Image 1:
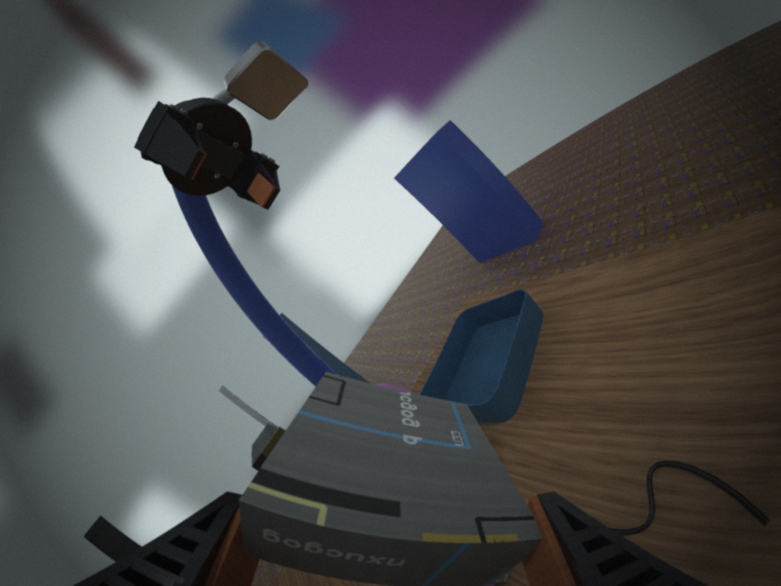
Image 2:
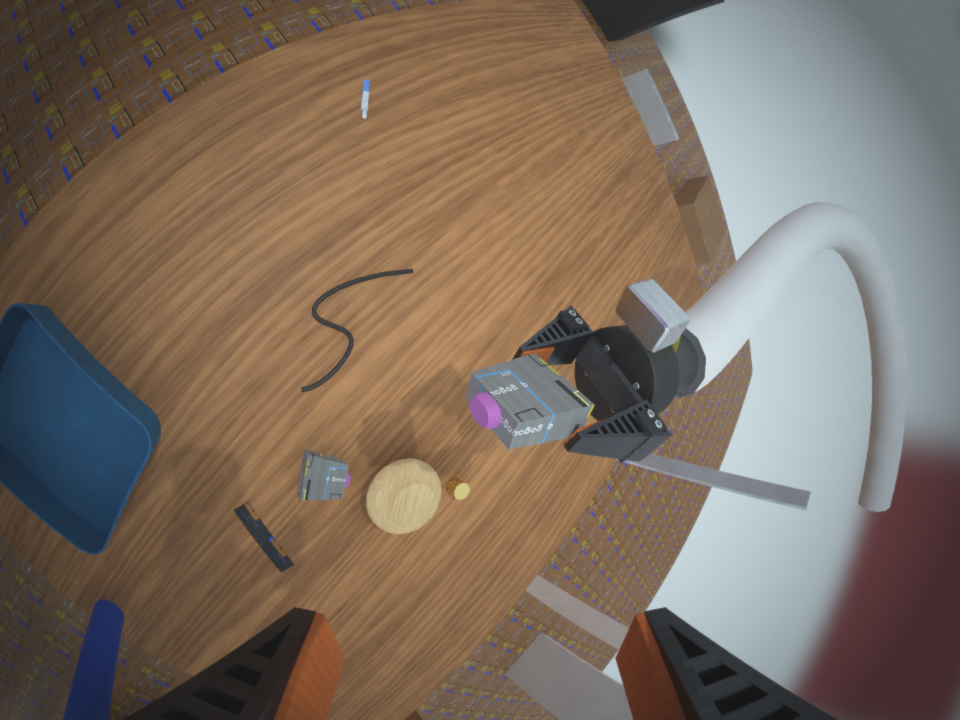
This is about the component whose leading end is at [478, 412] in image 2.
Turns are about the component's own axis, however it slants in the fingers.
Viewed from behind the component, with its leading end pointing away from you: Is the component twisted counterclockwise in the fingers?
no
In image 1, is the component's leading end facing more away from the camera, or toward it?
away
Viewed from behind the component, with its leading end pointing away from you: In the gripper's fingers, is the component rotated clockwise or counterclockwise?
clockwise
